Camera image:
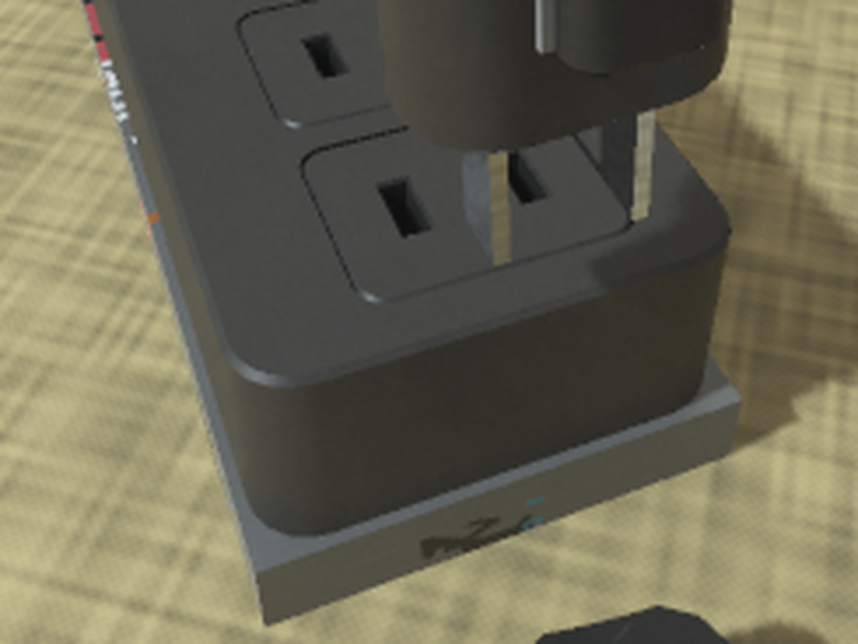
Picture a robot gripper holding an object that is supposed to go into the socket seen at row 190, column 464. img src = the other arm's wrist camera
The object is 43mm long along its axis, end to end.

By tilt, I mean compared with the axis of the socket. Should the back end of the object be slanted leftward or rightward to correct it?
It should be slanted rightward.
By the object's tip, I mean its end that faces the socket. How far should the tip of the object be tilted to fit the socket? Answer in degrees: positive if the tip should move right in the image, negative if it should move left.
-2.9°
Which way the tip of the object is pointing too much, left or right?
It points too much to the right.
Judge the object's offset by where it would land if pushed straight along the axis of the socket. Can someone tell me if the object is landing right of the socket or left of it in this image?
It's landing right of it.
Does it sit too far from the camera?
No.
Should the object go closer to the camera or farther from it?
Farther
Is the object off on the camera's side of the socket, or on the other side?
the camera's side
